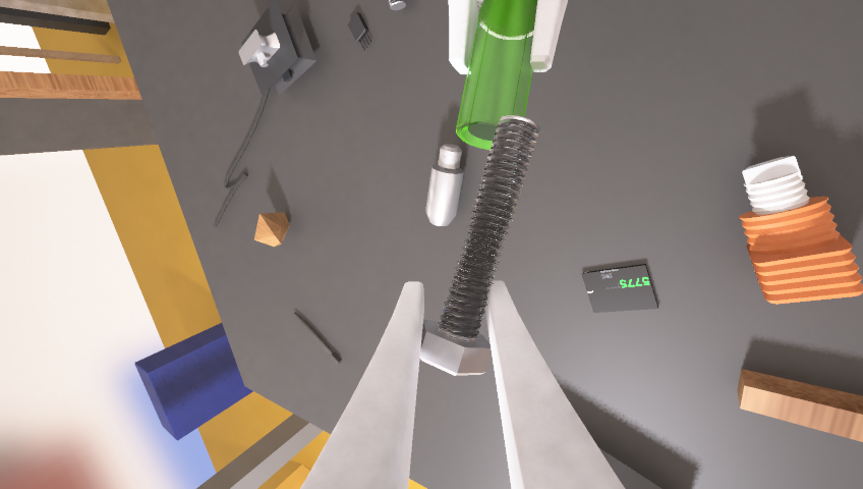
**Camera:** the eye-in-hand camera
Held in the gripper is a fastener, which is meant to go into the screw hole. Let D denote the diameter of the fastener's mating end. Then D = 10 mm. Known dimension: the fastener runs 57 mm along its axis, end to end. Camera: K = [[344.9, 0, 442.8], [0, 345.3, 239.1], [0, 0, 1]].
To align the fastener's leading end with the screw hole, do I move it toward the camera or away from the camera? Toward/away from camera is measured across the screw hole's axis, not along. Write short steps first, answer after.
Tip at (519, 123), screw hole at (487, 137)
Gap along the axis ≈ 0.9 mm
Pushed straight in, it lands at (520, 120)
Its miss has a component of 21.1 px toward the camera
Scale that way ≈ 1.86 px/mm
Offset = 21.1 / 1.86 = 11.3 mm
Final answer: Away

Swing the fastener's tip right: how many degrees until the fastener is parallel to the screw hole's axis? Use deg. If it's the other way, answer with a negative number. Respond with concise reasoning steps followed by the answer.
Tip at (519, 123)
50 mm back along its center line: (457, 332)
If it were straight, that would be at (480, 344)
The difference has a component of 24.5 px left
At about 4.55 px/mm, that's 24.5 / 4.55 = 5.4 mm
Its rear end leans asin(5.4 / 50) = 6° that way, so its tip points right
Final answer: -6

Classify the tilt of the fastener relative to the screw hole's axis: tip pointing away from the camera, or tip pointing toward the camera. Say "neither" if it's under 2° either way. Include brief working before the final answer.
If it were straight, the fastener would be seen about 63° from end-on
It's seen about 70° from end-on
Its rear end leans 70 - 63 = 7° away from the camera, so its tip points toward the camera
Final answer: Toward

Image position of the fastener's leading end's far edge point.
(517, 131)

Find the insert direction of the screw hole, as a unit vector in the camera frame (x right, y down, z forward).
[0.19, -0.97, 0.12]

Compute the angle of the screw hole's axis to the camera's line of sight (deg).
66°

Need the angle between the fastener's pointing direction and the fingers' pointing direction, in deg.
65°

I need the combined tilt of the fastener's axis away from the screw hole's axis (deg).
9°
